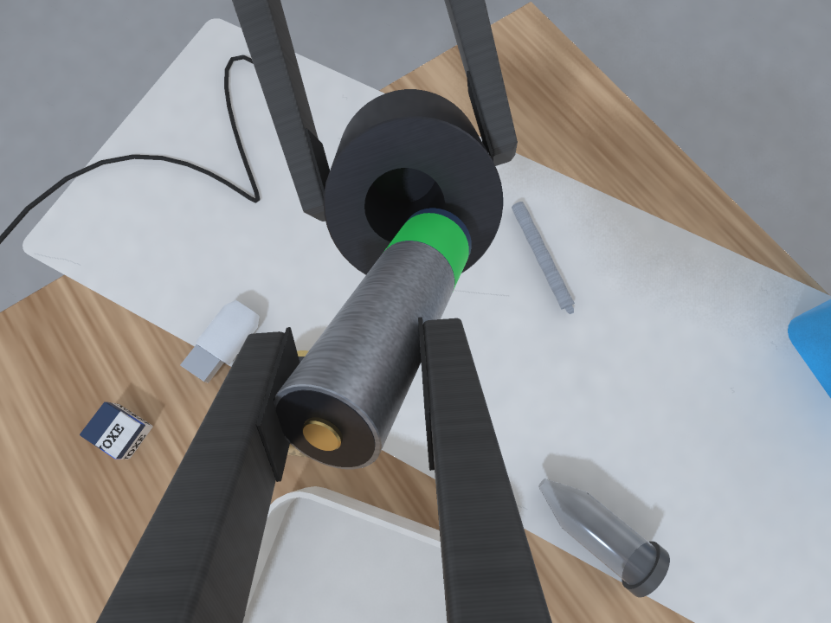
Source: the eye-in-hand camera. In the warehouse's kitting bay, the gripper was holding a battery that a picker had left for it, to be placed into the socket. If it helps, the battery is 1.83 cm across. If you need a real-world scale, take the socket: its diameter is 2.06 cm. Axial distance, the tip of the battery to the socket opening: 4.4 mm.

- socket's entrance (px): (404, 208)
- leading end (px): (436, 241)
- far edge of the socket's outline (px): (409, 244)
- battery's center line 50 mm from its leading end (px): (361, 367)
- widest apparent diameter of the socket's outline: 81 px
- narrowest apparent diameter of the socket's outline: 76 px
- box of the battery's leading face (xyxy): [402, 207, 471, 272]
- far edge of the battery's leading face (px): (439, 272)
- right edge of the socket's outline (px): (445, 203)
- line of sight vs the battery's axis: 31°
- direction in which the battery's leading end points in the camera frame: [0.30, -0.56, 0.77]
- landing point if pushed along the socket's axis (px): (435, 233)
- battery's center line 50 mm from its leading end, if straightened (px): (457, 368)
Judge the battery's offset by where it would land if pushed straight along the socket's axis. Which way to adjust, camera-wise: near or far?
Near.
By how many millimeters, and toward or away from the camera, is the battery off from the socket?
8.1 mm away from the camera.
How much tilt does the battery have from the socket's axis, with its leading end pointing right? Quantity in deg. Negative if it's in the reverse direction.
19
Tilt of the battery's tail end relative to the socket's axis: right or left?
left
